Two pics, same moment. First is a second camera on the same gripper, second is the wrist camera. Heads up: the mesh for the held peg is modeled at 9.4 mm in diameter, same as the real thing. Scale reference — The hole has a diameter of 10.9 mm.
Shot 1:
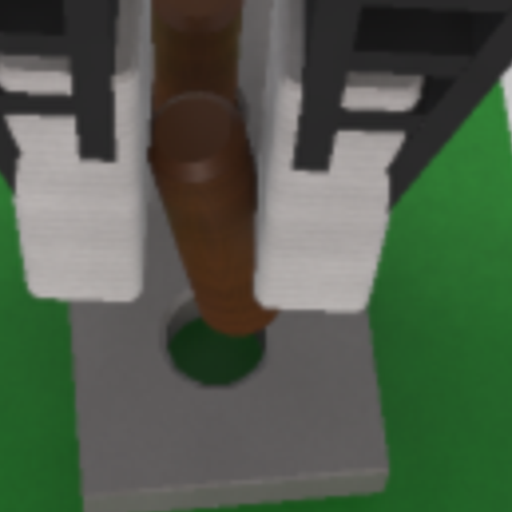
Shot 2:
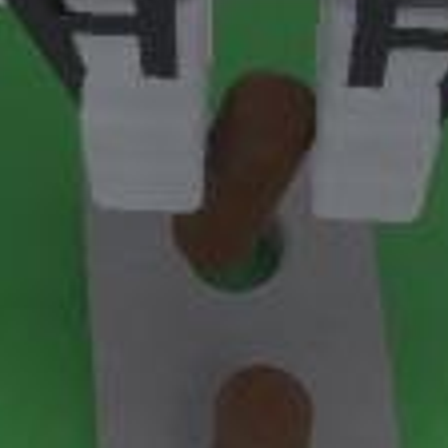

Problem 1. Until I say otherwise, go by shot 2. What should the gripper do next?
Tilt the held peg's top 10° left and 3° farther from the camera, pivoting on its tip. Shift the held peg 2.5 mm right and 1.3 mm farther from the camera. Then guide it straight in.

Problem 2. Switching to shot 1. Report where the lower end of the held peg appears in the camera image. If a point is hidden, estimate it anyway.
(242, 299)

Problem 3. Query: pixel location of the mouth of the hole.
(216, 335)

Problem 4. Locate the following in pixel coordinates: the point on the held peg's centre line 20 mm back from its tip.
(215, 208)

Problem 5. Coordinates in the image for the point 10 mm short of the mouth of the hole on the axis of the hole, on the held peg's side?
(219, 298)

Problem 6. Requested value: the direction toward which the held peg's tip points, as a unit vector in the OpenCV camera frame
[0.10, 0.47, 0.88]

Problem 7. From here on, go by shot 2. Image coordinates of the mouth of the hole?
(235, 245)

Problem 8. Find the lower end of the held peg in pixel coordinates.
(212, 232)

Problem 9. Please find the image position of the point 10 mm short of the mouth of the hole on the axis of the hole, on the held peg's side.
(235, 210)

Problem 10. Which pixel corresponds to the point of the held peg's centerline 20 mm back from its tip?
(245, 166)

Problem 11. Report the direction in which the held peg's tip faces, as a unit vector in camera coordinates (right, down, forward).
[-0.23, 0.37, 0.90]

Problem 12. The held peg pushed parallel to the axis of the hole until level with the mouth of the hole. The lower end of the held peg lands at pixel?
(212, 255)

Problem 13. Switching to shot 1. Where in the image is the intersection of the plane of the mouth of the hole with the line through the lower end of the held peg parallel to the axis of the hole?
(239, 324)
